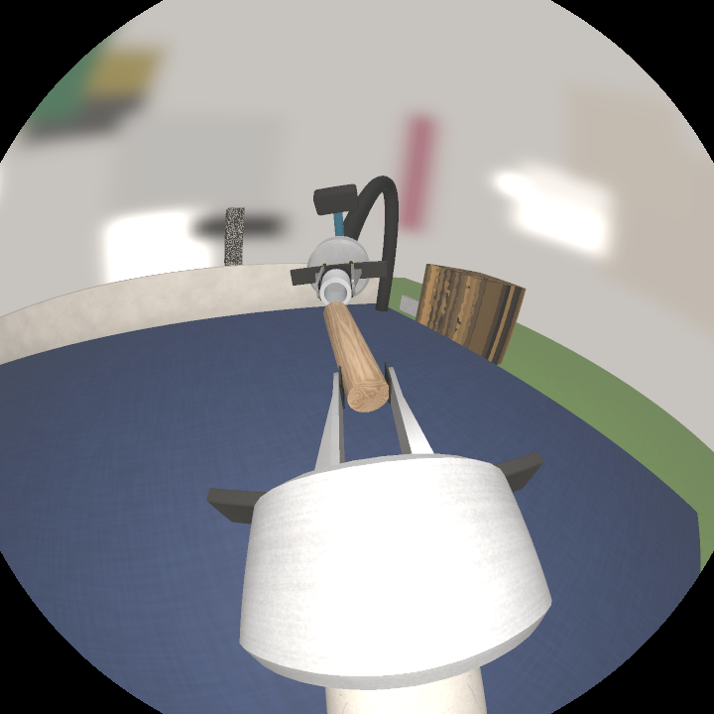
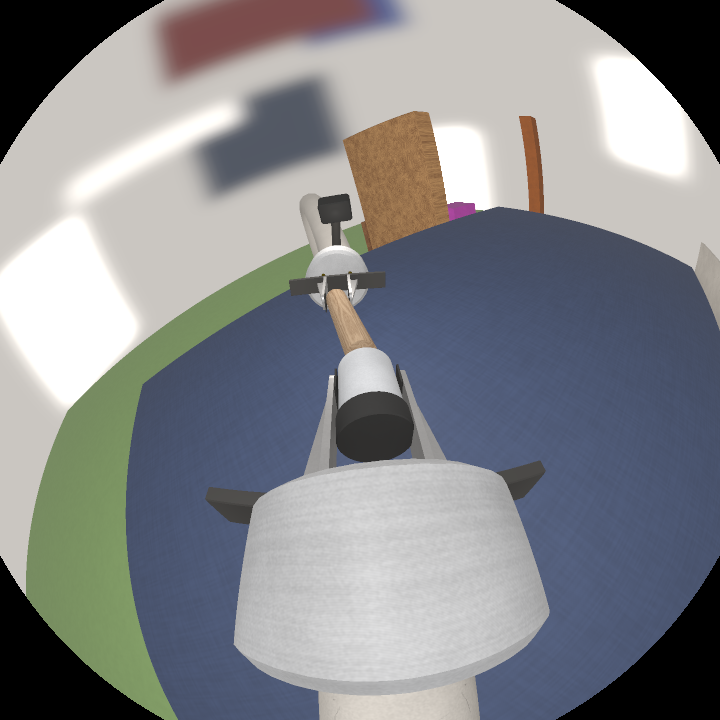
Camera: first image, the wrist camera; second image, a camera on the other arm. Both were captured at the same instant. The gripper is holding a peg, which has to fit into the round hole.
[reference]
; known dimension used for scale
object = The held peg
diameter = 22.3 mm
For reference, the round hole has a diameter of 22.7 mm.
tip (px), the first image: [336, 313]
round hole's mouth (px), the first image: [335, 293]
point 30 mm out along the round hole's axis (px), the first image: [335, 304]
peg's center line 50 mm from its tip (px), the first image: [346, 339]
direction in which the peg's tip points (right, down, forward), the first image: [-0.22, -0.52, 0.83]
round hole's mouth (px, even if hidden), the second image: [365, 370]
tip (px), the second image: [361, 354]
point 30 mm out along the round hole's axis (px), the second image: [360, 344]
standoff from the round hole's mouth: 30.2 mm
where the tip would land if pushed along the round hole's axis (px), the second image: [366, 381]
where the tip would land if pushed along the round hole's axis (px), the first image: [336, 301]
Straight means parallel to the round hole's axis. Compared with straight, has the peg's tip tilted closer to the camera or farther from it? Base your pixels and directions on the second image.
Farther from the camera.
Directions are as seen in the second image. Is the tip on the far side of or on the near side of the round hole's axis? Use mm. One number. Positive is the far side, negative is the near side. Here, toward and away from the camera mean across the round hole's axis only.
8.0
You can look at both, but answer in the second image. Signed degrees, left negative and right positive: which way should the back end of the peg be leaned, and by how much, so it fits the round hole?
+8.9°
